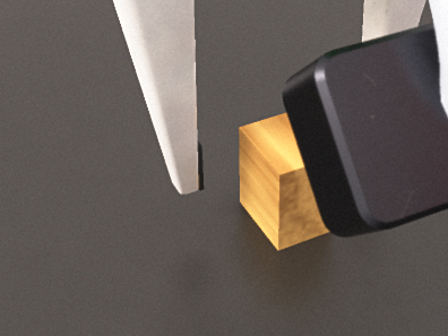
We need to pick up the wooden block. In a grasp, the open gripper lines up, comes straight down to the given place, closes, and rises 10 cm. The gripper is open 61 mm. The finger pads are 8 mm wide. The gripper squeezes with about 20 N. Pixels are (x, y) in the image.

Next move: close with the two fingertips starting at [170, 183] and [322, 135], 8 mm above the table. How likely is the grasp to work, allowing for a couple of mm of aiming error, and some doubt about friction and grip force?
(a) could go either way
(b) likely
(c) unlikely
c
